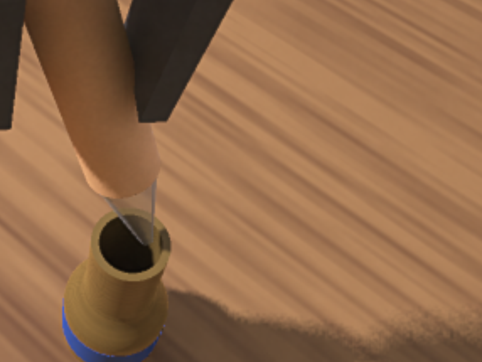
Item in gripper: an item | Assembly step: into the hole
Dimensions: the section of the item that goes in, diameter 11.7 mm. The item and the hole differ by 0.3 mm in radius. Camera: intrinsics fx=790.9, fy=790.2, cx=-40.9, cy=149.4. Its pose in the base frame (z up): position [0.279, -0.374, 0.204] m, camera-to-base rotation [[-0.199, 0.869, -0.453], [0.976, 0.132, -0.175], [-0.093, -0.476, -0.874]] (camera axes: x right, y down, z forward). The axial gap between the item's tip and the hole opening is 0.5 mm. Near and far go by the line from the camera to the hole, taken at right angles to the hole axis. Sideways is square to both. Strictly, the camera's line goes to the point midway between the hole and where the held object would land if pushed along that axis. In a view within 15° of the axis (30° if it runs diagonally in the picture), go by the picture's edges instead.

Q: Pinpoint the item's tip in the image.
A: (146, 240)

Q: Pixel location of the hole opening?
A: (130, 243)

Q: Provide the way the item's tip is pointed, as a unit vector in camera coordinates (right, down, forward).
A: [0.34, 0.60, 0.72]

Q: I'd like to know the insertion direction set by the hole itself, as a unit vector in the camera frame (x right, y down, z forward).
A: [0.09, 0.48, 0.87]

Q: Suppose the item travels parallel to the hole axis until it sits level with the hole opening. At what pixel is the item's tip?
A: (146, 241)

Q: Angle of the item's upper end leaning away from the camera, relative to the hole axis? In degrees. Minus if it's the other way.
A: 4.7

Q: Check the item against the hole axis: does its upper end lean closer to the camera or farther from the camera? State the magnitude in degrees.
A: farther, 4.7°

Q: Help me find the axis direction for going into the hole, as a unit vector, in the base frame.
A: [0.00, 0.00, -1.00]

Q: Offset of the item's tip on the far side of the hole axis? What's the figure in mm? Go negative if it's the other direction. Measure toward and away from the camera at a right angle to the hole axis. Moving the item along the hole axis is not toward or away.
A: 1.4

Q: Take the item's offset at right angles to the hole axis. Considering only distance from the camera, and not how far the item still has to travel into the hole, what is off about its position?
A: It is too far from the camera

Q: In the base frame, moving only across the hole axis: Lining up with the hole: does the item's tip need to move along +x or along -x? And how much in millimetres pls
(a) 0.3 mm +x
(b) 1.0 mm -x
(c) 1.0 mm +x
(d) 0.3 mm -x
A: c

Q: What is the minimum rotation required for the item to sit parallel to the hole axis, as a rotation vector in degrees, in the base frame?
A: [-17, 7, 0]

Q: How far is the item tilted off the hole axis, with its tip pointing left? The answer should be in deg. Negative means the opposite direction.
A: -17.6
